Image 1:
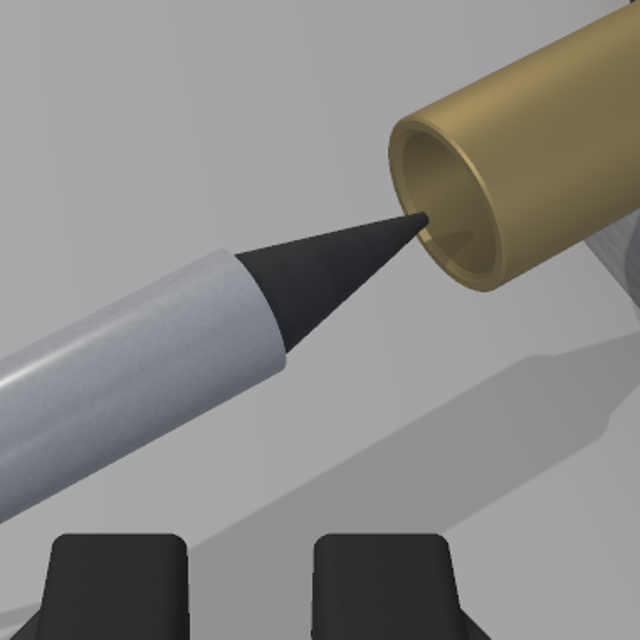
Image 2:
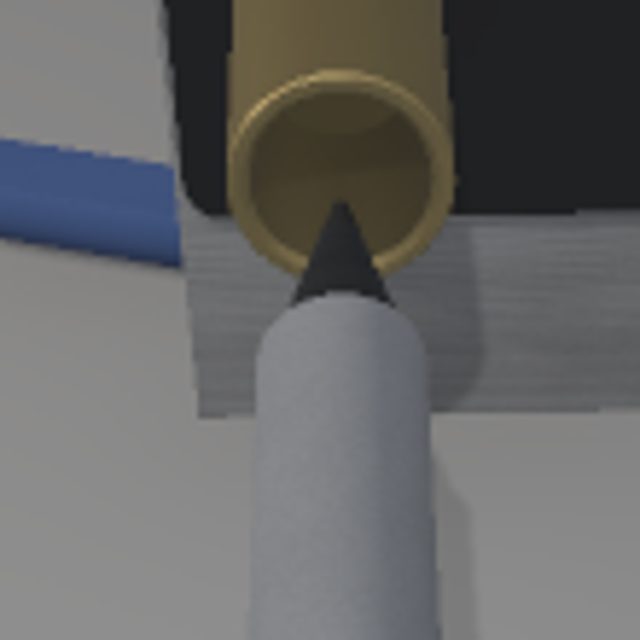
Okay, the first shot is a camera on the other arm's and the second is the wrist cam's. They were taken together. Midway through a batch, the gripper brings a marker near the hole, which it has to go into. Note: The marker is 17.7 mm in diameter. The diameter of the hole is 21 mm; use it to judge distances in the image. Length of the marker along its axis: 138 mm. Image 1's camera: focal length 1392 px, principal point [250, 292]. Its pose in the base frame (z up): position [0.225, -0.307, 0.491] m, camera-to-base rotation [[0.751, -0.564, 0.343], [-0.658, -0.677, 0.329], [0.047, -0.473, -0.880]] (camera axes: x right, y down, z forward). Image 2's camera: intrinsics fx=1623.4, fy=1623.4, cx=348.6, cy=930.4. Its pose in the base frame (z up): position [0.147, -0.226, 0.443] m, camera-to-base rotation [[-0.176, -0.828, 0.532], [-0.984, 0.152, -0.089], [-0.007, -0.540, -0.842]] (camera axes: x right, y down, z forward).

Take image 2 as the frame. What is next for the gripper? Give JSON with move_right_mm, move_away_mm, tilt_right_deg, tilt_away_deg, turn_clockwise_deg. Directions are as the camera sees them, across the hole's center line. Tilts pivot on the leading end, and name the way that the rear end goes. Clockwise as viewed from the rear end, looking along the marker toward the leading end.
{"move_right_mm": 0.1, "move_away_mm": -0.7, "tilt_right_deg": 0, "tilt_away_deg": 0, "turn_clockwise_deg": 0}
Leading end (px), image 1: [425, 217]
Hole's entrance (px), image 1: [443, 206]
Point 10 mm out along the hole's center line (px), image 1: [382, 239]
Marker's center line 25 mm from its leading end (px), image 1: [267, 300]
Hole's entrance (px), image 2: [340, 186]
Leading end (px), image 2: [340, 206]
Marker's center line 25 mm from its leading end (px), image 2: [341, 350]
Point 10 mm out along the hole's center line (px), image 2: [341, 240]
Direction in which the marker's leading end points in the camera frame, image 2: [-0.01, -0.84, 0.54]
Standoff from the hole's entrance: 3 mm
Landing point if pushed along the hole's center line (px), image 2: [340, 192]
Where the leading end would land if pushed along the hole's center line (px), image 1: [441, 208]
